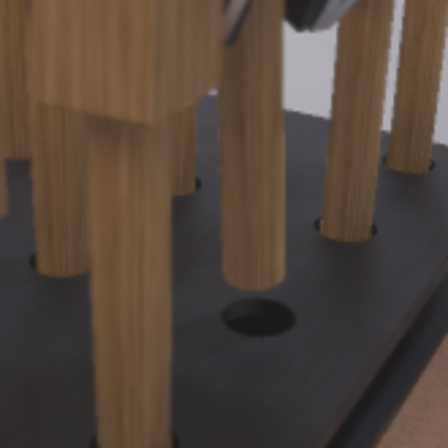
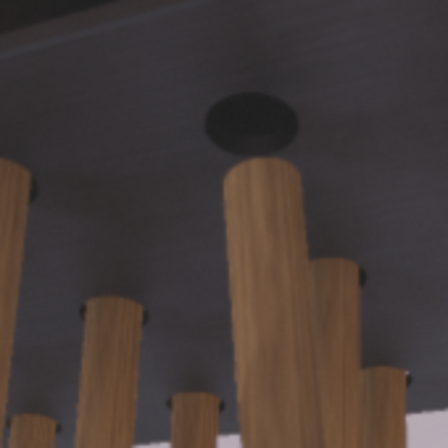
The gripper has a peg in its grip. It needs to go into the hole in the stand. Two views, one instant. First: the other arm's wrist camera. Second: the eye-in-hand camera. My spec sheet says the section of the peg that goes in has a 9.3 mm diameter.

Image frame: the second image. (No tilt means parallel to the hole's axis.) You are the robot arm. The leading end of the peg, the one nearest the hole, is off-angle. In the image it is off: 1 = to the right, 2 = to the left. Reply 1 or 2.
2
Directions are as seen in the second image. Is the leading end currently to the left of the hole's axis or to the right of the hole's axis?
Right
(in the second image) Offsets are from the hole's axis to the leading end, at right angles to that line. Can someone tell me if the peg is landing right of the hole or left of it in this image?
It's landing right of it.
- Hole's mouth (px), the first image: (258, 316)
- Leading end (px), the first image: (254, 273)
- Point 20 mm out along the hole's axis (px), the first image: (265, 200)
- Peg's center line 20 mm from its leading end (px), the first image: (251, 153)
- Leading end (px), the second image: (261, 182)
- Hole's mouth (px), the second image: (251, 126)
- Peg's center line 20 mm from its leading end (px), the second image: (273, 329)
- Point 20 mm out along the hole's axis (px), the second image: (247, 266)
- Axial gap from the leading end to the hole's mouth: 8.2 mm
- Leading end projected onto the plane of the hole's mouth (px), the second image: (263, 126)
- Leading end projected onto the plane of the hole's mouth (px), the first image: (251, 320)
